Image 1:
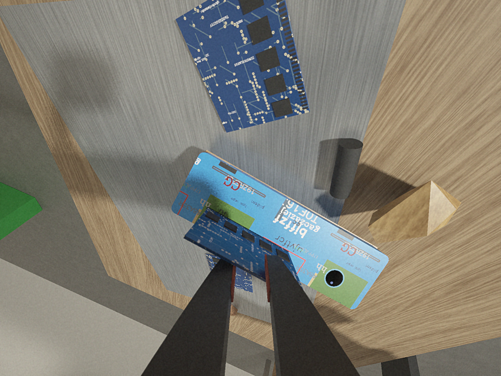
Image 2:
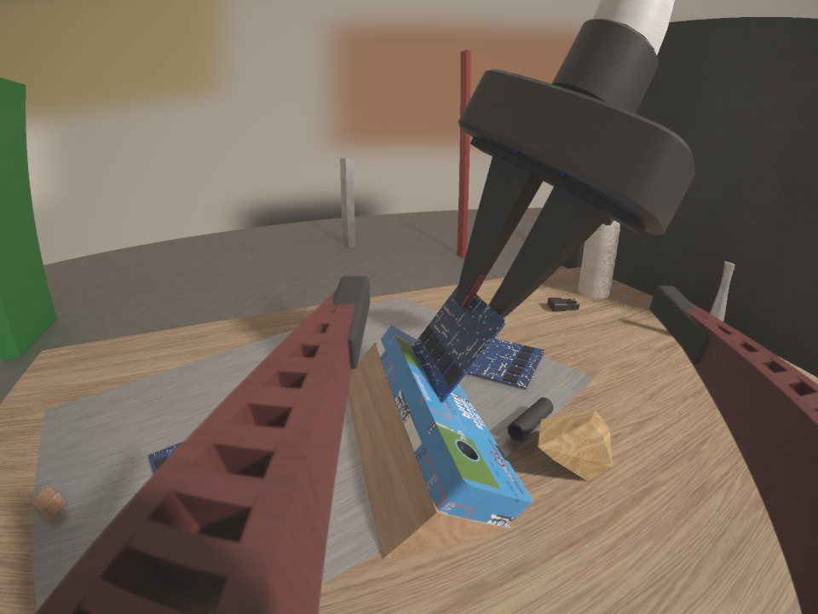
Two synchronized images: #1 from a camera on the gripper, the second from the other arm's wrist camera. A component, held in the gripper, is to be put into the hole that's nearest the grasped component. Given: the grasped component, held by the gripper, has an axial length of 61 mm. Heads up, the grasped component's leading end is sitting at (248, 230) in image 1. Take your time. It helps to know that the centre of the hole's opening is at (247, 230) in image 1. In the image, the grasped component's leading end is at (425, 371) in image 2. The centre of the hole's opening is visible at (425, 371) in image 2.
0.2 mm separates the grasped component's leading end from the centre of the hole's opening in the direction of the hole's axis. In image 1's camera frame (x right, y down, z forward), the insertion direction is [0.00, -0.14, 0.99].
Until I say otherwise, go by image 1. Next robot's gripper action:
It's lined up and straight, so push it straight in.

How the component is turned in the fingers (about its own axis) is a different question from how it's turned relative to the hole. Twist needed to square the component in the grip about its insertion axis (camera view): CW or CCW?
CCW

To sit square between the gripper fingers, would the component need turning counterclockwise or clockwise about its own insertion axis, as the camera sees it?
Counterclockwise
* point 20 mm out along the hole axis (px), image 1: (247, 240)
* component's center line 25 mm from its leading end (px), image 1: (247, 243)
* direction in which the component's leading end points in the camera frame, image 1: [0.00, -0.14, 0.99]
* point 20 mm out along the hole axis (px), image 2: (443, 348)
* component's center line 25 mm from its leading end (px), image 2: (448, 342)
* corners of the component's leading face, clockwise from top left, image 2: (412, 347), (414, 348), (442, 401), (440, 400)
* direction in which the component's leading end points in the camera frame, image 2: [-0.58, 0.79, 0.17]
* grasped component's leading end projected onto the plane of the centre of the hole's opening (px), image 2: (425, 371)
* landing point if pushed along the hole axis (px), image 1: (248, 230)
